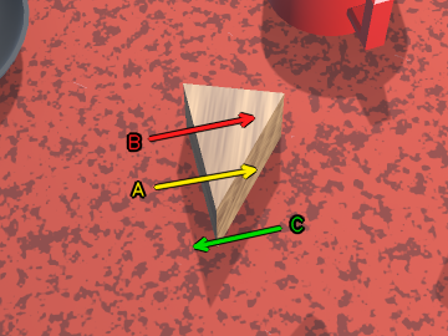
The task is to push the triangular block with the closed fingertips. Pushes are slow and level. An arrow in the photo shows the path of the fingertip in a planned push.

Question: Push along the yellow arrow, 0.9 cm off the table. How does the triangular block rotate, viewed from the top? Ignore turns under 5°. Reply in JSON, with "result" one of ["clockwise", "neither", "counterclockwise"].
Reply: {"result": "counterclockwise"}

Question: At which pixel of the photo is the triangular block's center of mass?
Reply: (228, 148)

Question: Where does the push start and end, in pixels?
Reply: From (156, 187) to (254, 169)
